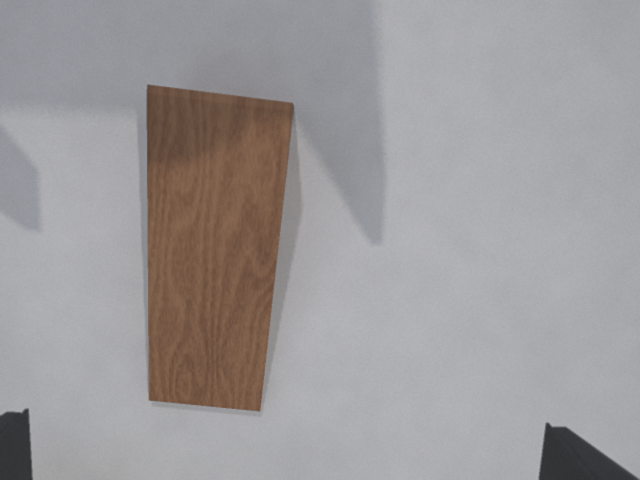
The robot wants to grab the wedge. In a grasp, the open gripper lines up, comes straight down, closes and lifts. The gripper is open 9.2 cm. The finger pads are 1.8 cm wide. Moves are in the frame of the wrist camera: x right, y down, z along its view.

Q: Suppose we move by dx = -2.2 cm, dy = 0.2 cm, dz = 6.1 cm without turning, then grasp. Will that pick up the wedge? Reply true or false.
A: false

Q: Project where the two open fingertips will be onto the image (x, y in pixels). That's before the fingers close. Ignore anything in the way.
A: (61, 384) and (384, 393)
